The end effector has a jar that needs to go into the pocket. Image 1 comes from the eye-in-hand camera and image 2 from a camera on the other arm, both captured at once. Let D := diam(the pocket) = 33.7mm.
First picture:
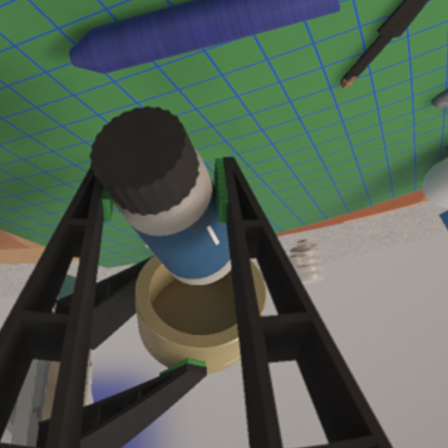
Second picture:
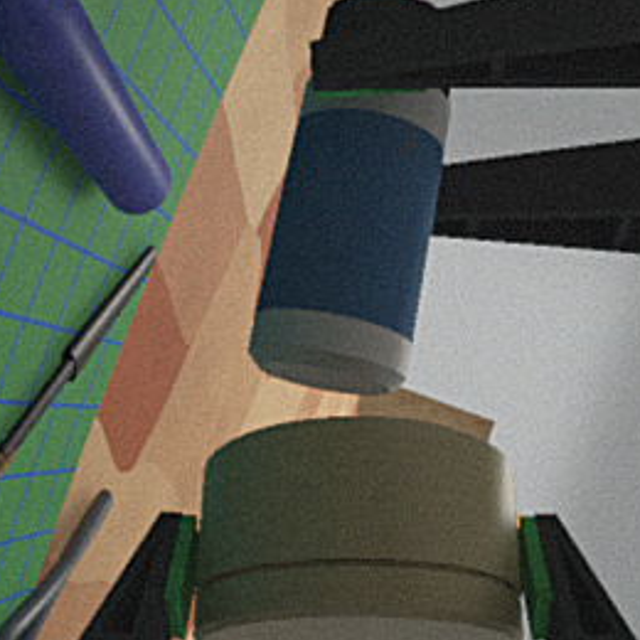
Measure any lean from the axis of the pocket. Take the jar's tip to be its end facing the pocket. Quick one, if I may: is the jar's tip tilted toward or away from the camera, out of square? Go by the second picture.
Away

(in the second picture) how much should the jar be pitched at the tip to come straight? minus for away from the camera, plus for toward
+17°

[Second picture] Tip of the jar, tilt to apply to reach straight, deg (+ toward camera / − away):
17°

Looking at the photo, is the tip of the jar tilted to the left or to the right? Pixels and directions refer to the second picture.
To the left.

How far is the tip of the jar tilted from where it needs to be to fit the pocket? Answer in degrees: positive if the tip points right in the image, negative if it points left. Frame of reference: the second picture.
-9°

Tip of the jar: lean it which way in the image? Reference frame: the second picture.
Right

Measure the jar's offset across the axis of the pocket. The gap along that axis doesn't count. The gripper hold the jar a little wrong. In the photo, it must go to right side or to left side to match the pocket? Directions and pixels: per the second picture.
Right side

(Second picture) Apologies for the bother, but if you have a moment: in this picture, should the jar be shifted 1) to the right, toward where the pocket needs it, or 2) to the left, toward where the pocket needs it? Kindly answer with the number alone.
1
